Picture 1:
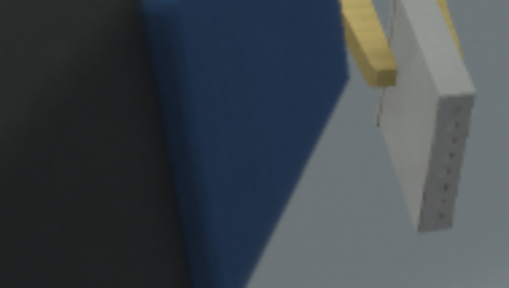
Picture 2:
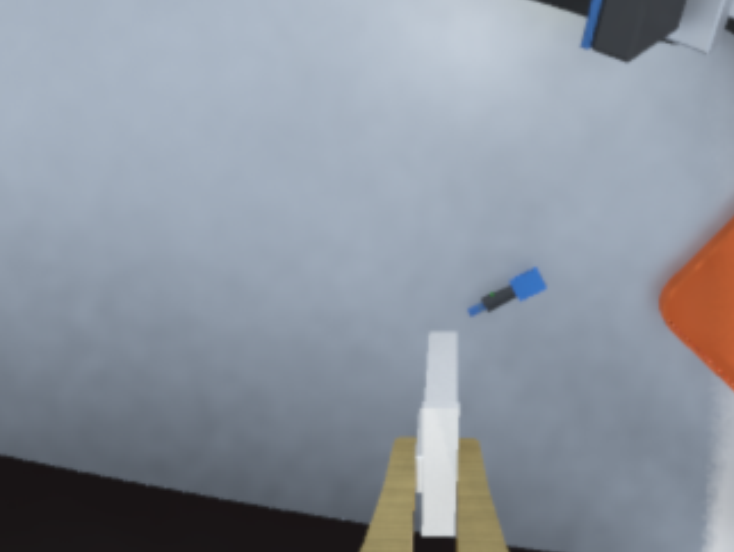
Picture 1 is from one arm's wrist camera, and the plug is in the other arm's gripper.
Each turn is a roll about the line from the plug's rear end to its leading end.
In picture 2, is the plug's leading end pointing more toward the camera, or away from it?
away
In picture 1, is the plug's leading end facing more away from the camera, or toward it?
toward
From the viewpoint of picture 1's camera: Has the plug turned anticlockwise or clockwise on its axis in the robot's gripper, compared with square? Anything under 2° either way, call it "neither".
neither
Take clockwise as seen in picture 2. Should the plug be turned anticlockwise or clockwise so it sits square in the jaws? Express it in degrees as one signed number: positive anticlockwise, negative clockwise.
0
